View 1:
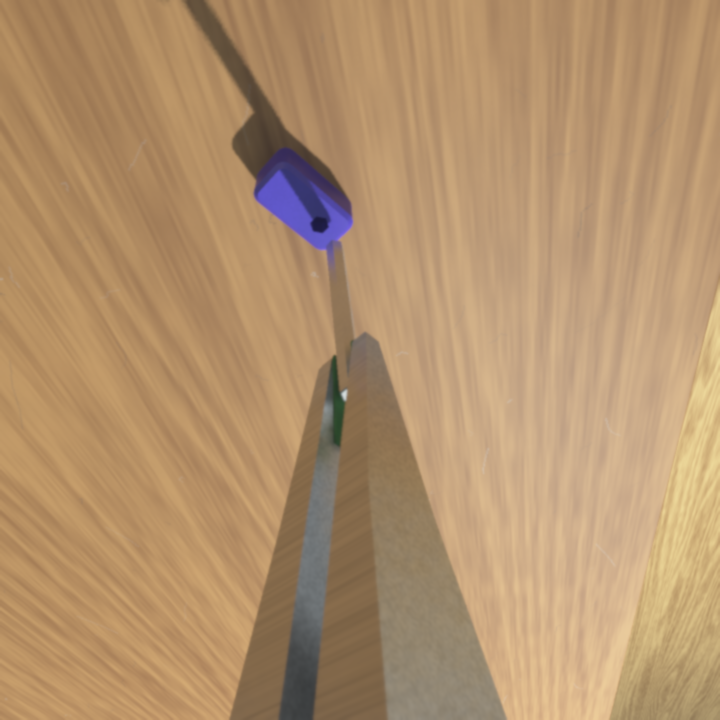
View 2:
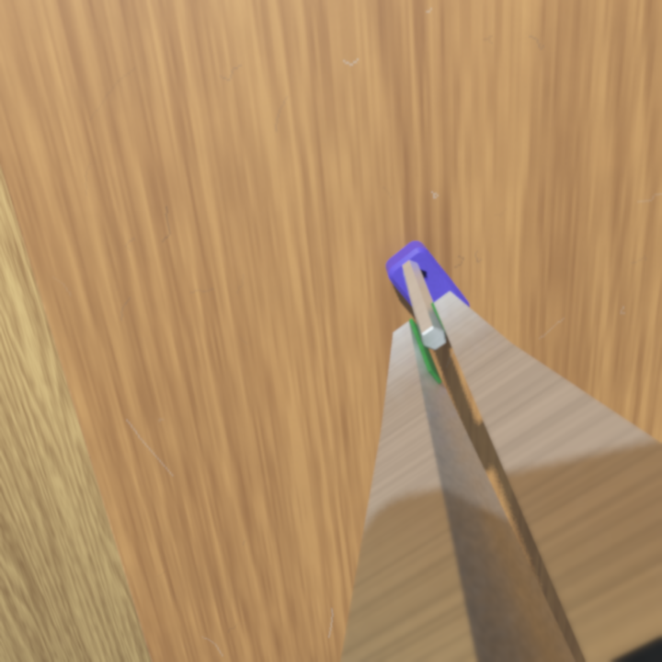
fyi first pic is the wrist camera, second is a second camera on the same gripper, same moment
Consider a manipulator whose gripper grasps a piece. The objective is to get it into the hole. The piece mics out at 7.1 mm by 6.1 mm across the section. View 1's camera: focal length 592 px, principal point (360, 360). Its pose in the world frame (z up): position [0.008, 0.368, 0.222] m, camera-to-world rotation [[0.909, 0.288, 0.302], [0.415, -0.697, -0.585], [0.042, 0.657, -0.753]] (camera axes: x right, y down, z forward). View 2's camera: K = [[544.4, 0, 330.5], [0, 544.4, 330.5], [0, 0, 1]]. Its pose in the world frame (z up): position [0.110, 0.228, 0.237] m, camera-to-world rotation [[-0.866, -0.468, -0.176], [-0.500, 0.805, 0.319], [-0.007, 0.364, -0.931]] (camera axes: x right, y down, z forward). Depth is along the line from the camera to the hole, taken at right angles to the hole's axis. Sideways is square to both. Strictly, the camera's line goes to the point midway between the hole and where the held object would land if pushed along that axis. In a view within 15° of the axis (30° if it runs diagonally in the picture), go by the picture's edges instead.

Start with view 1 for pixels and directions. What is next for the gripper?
Tilt the piece's back end 3° left, pivoting on its tip. Shift the piece 5.9 mm left and 5.1 mm towards the camera. Then guide it straight in.
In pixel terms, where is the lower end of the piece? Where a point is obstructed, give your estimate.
(334, 246)
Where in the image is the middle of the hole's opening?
(319, 224)
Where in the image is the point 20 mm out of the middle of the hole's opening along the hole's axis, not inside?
(318, 251)
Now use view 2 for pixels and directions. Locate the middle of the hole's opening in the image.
(419, 277)
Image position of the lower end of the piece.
(410, 268)
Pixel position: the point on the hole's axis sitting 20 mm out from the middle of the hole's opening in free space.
(426, 291)
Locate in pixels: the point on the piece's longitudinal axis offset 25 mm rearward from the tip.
(415, 284)
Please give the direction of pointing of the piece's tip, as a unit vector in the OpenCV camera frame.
[0.06, -0.34, 0.94]
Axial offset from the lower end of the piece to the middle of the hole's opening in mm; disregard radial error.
7.6 mm
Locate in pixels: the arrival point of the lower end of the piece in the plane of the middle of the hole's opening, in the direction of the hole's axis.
(407, 263)
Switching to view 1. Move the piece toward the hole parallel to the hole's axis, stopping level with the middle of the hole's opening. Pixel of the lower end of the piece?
(334, 236)
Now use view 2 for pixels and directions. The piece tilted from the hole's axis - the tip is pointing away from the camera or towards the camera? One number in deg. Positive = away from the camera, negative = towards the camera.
+2
